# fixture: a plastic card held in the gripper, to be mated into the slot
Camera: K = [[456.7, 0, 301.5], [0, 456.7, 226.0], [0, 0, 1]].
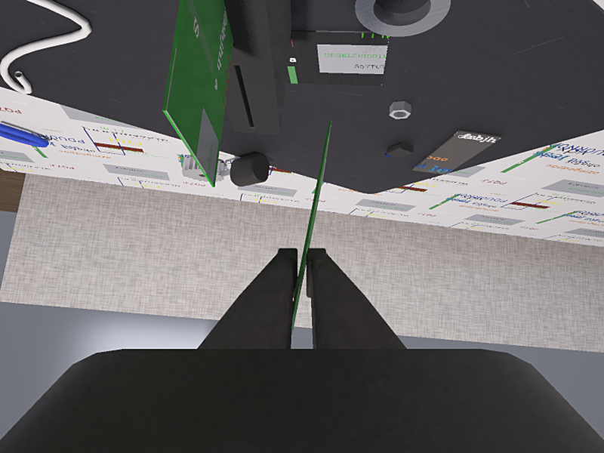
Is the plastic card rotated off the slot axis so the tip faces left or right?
Right
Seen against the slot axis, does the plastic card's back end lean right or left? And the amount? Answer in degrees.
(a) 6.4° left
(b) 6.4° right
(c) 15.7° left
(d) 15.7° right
a
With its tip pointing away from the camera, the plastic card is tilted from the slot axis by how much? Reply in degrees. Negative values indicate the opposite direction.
-0.6
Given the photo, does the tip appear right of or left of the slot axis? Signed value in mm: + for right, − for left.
+35
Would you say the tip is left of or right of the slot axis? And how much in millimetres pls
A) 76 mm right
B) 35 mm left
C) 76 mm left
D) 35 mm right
D
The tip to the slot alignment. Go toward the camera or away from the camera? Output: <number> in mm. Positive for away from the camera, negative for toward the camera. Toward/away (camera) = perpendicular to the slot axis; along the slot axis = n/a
+14
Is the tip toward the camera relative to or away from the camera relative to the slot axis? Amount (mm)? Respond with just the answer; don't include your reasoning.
Toward, 14 mm
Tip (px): [326, 149]
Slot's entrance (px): [245, 101]
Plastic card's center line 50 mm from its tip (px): [301, 273]
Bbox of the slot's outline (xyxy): [234, 66, 254, 127]
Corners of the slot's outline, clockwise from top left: [234, 66], [239, 66], [254, 127], [250, 127]
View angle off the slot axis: 63.3°
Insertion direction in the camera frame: [0.08, -0.97, 0.21]
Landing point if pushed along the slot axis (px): [330, 94]
